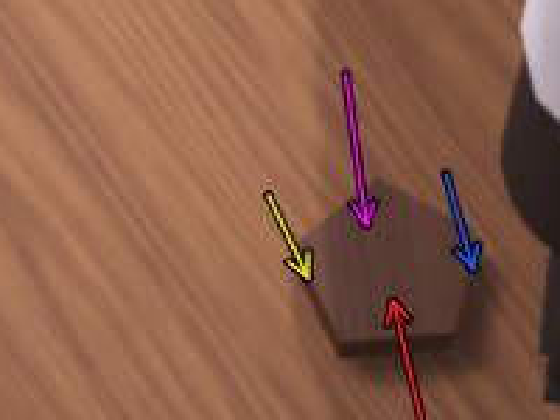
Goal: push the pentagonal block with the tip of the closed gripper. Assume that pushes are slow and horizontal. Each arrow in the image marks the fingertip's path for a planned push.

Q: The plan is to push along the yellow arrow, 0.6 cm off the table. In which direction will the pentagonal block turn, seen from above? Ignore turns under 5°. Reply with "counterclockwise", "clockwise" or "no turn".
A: counterclockwise
